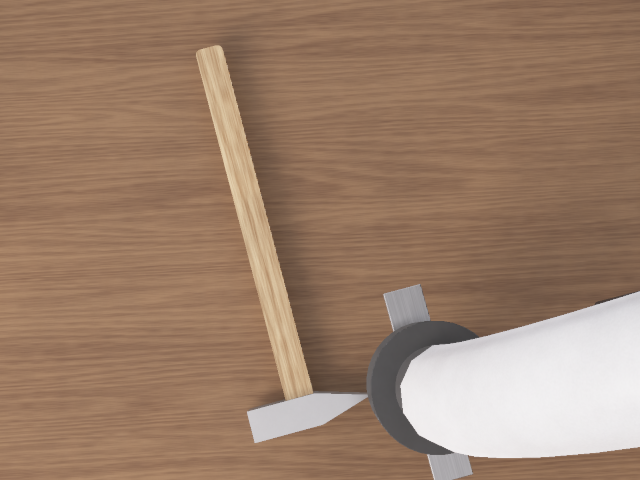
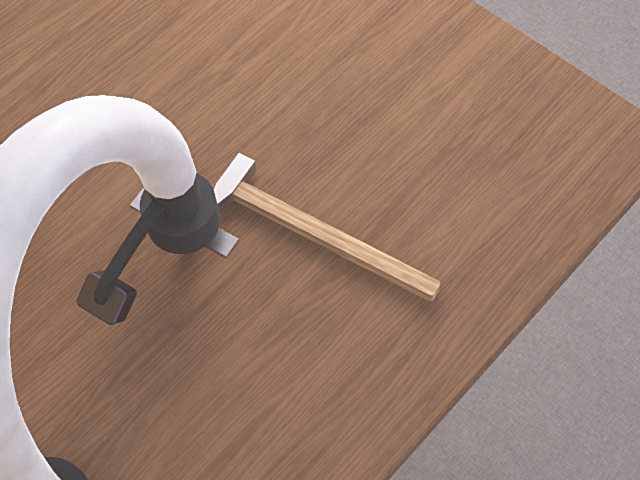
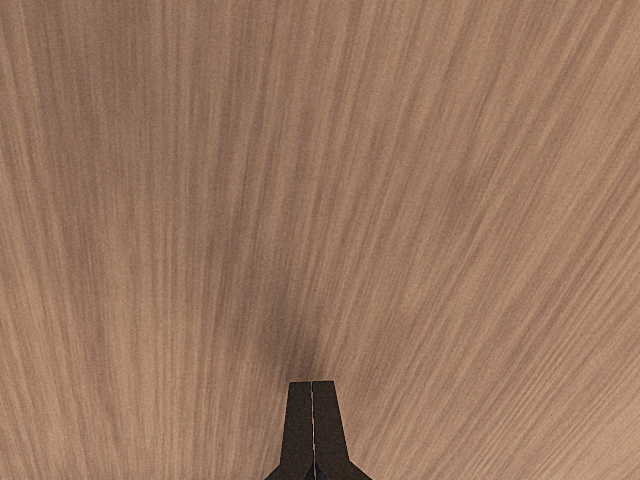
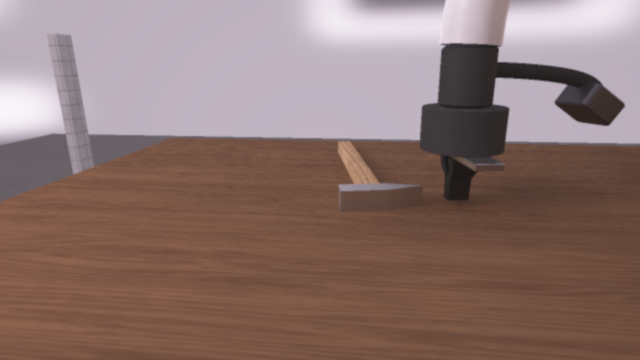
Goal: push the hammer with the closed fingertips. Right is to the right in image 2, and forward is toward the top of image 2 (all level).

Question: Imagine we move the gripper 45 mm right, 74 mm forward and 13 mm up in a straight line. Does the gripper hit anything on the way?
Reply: Yes
